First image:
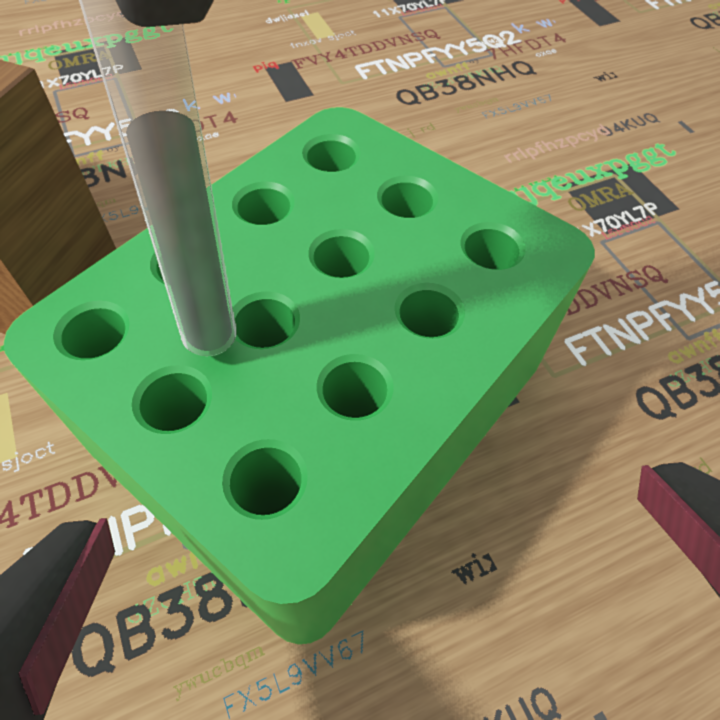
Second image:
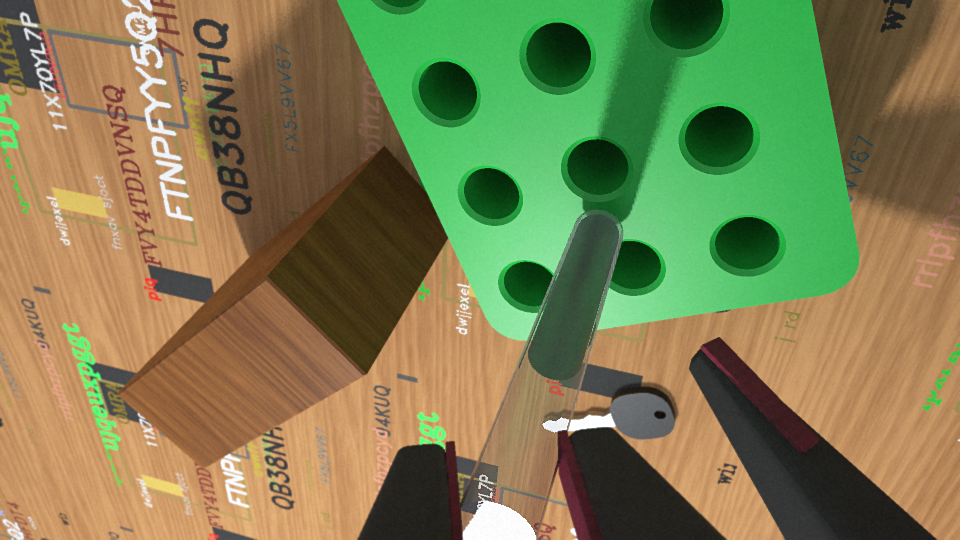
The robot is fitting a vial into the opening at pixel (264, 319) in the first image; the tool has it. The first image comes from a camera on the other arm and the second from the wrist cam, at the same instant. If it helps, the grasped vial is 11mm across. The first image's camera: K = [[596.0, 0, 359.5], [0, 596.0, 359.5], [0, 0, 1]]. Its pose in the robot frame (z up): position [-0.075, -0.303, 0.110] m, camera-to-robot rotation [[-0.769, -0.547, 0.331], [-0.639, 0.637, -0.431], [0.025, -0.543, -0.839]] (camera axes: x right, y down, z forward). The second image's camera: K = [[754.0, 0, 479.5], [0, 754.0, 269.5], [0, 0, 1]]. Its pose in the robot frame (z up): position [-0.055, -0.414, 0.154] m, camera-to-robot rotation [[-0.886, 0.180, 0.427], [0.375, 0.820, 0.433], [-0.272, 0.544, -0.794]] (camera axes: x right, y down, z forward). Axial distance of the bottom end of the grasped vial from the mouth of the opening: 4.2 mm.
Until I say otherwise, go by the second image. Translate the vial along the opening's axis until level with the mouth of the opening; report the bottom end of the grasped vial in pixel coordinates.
(601, 220)
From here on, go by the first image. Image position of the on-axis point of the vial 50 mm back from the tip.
(157, 115)
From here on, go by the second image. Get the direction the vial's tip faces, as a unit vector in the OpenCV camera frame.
[0.29, -0.50, 0.82]
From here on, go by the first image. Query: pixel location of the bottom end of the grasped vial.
(209, 336)
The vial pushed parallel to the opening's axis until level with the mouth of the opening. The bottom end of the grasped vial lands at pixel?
(213, 347)
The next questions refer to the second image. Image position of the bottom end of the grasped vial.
(599, 229)
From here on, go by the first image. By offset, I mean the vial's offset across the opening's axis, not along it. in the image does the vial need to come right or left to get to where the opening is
right
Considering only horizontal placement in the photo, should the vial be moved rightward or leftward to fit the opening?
It should be moved rightward.
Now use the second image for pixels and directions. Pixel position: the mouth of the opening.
(596, 170)
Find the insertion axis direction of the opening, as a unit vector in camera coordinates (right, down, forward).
[0.27, -0.54, 0.79]
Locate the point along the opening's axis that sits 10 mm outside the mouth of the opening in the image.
(589, 191)
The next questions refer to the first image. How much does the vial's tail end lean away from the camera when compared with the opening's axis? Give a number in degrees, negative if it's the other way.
1
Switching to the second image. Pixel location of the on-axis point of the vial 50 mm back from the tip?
(551, 366)
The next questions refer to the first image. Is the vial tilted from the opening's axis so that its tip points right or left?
Left
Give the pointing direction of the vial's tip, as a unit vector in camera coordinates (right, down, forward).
[-0.06, 0.57, 0.82]
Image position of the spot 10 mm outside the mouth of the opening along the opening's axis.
(258, 290)
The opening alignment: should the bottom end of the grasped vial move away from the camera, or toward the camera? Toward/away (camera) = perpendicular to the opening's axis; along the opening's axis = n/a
Away
